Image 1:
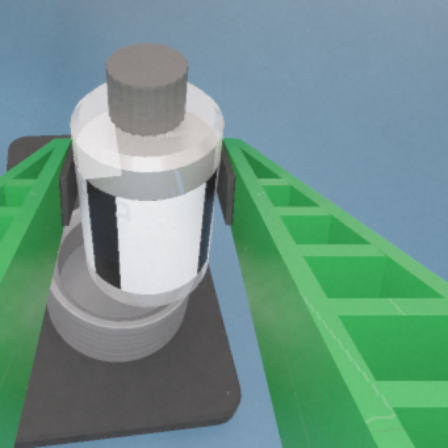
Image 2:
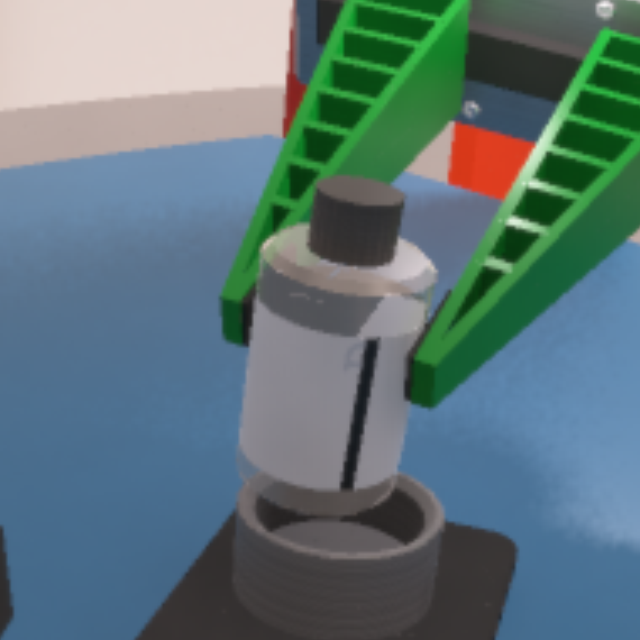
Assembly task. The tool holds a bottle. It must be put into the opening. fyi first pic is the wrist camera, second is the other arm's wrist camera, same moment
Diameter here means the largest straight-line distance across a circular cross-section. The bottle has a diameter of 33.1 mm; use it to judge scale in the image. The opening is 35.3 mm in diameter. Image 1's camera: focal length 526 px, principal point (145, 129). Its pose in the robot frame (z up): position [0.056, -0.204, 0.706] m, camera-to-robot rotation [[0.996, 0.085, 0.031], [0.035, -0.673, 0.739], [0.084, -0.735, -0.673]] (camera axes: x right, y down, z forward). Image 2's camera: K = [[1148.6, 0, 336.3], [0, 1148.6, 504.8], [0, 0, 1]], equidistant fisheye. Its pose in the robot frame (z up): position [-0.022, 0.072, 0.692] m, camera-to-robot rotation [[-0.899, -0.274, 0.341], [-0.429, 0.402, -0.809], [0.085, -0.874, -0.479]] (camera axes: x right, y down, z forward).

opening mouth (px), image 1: (120, 255)
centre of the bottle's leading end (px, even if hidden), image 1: (147, 257)
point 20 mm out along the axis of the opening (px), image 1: (125, 210)
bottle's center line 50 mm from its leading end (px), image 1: (147, 113)
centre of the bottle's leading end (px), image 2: (314, 476)
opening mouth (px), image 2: (341, 503)
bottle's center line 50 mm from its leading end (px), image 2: (350, 252)
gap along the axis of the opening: 3 mm
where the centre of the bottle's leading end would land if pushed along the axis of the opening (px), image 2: (313, 489)
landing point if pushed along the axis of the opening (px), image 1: (146, 263)
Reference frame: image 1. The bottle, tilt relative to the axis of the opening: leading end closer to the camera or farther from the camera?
closer
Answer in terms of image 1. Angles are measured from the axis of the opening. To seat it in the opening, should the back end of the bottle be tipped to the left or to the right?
right
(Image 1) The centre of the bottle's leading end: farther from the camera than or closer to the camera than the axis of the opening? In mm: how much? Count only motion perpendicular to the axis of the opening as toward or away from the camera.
closer, 2 mm
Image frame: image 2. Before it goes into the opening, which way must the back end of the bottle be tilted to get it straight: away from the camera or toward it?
The back end must be tilted 4.8° away from the camera.
